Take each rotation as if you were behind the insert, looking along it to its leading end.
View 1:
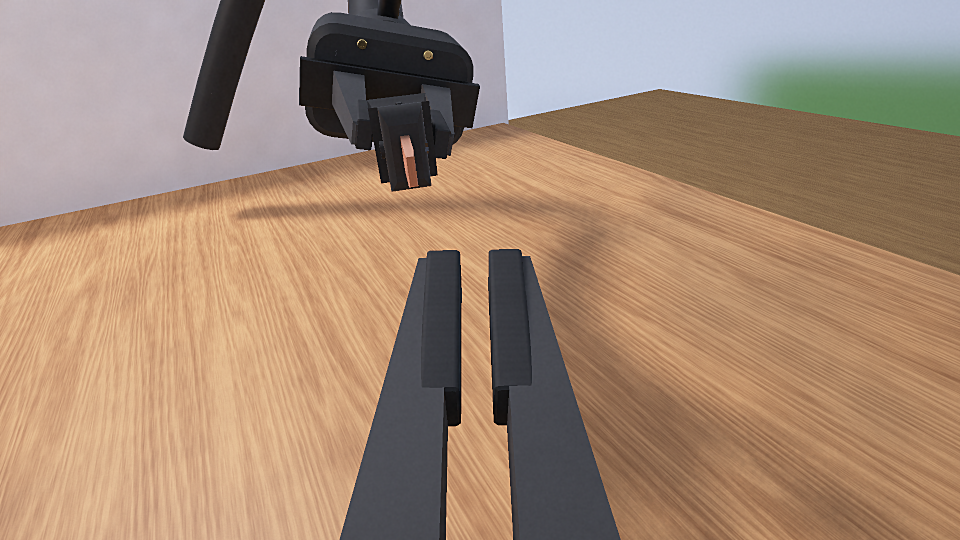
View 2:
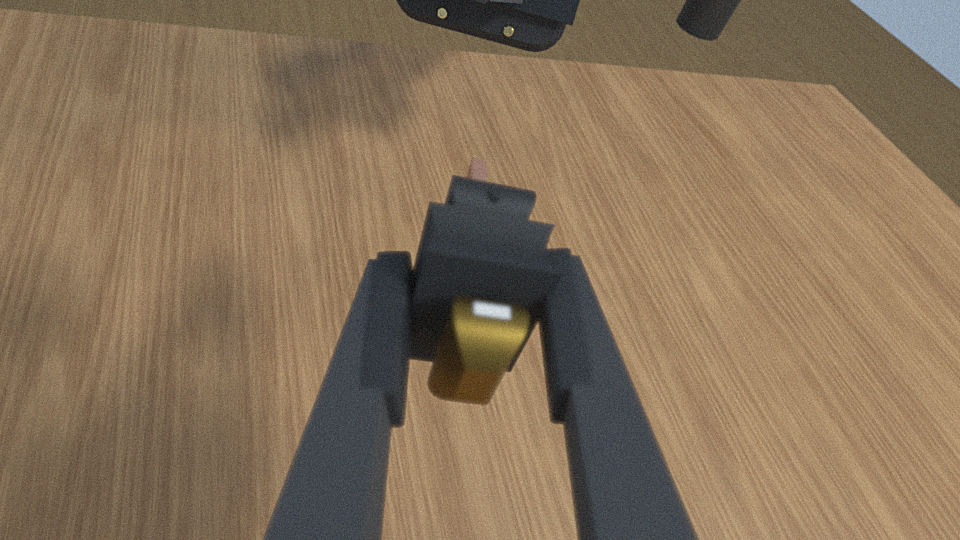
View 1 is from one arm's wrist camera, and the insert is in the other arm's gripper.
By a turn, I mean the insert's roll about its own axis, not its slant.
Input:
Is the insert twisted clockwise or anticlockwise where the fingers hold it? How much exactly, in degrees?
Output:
Clockwise, 15°
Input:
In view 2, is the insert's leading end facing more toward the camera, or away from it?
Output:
Away
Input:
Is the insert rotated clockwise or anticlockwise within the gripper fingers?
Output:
Clockwise
